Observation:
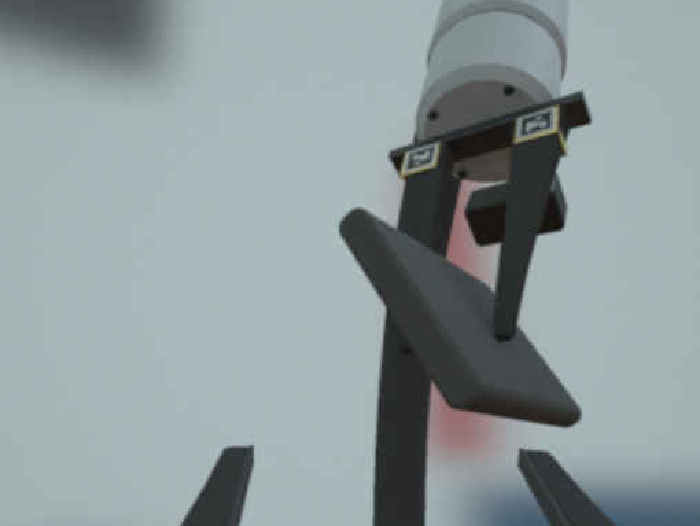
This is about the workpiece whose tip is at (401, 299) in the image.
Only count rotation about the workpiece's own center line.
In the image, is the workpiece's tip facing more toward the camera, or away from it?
Toward

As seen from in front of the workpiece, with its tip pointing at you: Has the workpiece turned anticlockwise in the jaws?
Yes

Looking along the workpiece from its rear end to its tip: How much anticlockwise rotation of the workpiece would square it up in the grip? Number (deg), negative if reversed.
30
